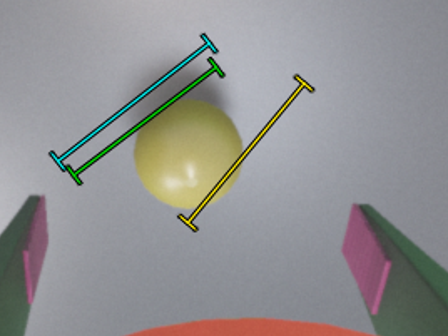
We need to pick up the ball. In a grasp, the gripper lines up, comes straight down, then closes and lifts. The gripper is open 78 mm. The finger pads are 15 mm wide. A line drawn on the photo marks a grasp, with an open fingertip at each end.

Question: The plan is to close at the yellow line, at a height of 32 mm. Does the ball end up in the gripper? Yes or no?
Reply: No
